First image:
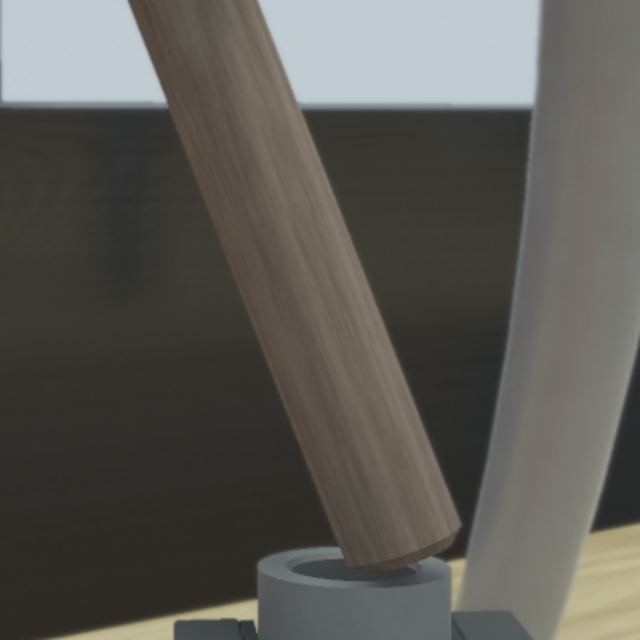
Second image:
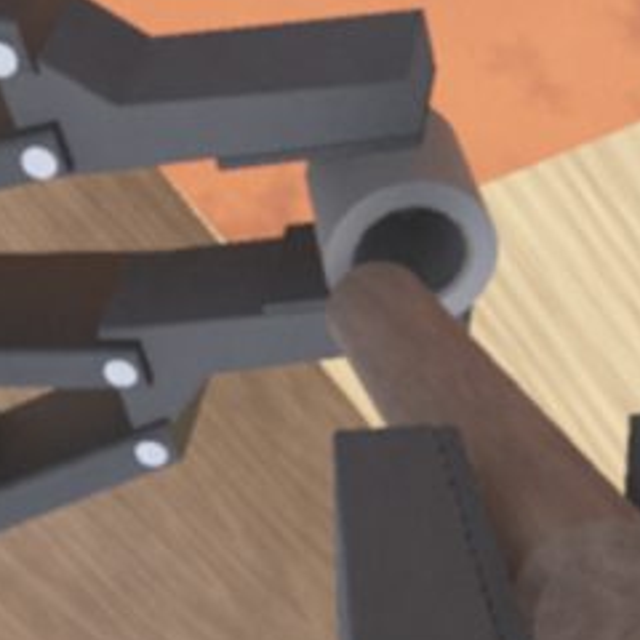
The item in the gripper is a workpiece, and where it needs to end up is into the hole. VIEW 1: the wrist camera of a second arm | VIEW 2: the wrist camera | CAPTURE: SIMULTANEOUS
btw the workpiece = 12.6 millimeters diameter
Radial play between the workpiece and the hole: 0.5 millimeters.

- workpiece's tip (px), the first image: (407, 556)
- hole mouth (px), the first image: (352, 565)
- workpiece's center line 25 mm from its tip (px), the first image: (322, 336)
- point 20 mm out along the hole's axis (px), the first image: (353, 386)
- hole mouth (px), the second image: (412, 258)
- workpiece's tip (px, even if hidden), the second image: (376, 309)
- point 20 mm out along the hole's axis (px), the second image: (442, 354)
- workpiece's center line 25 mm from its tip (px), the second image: (416, 362)
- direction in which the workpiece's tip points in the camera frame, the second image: [-0.08, -0.18, 0.98]
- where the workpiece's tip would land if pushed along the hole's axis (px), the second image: (373, 299)
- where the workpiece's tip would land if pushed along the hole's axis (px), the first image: (407, 576)
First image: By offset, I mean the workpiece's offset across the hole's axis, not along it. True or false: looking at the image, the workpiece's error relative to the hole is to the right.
True
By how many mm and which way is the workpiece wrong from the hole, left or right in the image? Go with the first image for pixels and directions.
6 mm right
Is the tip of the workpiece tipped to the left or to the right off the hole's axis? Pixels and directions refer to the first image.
right
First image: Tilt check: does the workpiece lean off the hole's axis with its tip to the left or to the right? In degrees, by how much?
21° right
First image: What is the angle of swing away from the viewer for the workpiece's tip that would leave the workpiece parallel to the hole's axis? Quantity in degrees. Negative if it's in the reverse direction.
+1
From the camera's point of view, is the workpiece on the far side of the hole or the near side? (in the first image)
The near side
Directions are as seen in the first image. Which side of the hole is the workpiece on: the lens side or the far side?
the lens side
